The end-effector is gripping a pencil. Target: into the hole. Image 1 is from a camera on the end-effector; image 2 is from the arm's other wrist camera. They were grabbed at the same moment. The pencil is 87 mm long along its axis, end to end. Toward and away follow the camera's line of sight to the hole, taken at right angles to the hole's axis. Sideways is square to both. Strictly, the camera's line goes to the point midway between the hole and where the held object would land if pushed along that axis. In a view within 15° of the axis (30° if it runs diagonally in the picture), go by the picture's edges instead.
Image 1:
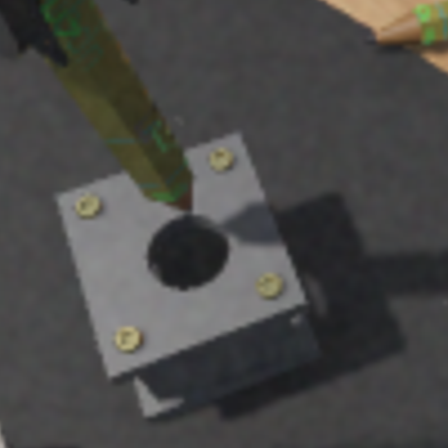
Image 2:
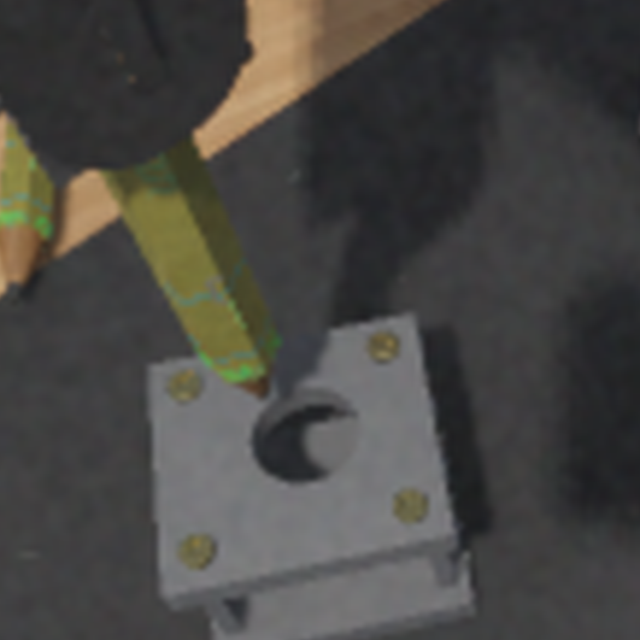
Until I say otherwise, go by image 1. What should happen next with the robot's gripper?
Swing the pencil's rear end 4° to the right, pivoting on its bottom. Move the pencil 3.4 mm to the left and 3.8 mm toward the viewer. Then push it straight in.
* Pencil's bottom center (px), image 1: [188, 211]
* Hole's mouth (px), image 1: [188, 251]
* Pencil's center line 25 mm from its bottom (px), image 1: [148, 150]
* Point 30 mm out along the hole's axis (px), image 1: [150, 176]
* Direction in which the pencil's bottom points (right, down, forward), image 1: [0.07, 0.41, 0.91]
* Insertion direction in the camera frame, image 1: [0.01, 0.45, 0.89]
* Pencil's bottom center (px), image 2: [264, 397]
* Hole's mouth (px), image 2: [305, 434]
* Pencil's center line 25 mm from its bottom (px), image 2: [222, 311]
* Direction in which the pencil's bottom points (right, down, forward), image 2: [-0.02, 0.45, 0.89]
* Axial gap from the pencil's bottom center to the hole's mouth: 7.6 mm
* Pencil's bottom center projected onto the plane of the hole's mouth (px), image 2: [276, 422]
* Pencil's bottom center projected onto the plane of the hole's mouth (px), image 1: [196, 229]
